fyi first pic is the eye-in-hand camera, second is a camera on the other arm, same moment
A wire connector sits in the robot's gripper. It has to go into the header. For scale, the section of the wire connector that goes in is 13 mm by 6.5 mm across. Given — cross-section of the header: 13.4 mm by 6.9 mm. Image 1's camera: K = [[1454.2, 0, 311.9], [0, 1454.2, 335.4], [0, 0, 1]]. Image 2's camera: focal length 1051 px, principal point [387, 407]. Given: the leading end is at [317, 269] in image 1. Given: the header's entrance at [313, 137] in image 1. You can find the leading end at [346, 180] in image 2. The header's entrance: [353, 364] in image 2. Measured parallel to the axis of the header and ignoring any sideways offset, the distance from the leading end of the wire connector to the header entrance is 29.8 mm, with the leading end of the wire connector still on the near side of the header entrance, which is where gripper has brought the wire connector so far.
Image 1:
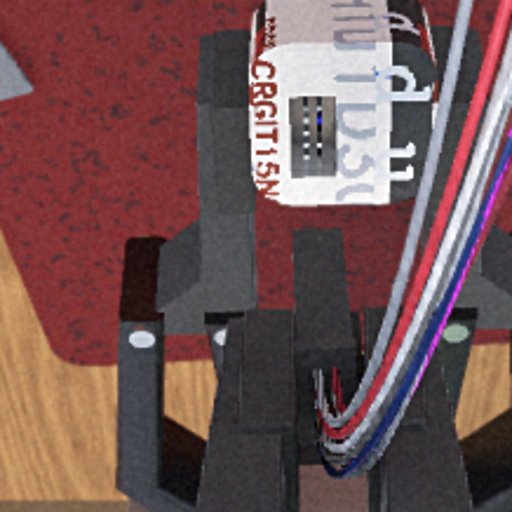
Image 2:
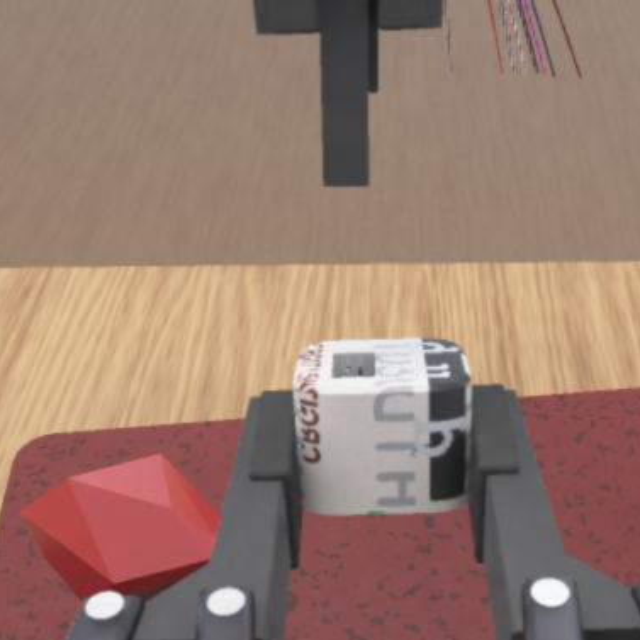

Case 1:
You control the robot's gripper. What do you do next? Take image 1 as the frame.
Move the wire connector 4.1 mm to the near side. Then push it straight in.
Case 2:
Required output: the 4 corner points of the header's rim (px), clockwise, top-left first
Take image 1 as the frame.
[288, 97], [336, 96], [336, 177], [290, 178]
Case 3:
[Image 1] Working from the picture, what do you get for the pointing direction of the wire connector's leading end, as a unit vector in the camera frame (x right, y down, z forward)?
[-0.04, -0.59, 0.81]
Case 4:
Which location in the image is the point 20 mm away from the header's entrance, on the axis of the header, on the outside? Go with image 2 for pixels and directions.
[348, 240]
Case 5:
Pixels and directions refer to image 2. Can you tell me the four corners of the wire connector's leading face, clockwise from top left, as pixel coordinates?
[326, 173], [368, 173], [369, 187], [323, 187]
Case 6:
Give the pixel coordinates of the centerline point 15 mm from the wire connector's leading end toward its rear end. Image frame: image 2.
[345, 73]
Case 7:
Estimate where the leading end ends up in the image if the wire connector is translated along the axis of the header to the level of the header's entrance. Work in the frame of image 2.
[353, 372]
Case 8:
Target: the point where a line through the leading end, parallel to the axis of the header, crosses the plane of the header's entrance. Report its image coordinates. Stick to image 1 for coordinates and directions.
[314, 162]
